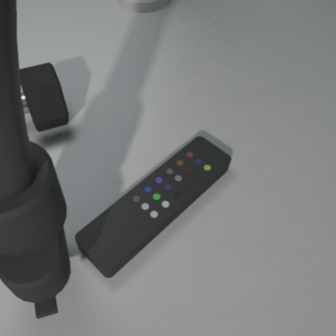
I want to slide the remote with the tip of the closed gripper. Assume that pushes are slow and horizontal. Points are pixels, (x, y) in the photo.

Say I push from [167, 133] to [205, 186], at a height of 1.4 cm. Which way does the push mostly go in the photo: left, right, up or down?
down

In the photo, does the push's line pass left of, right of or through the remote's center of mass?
Right of it

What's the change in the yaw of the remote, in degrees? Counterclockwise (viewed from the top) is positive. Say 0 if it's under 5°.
-32
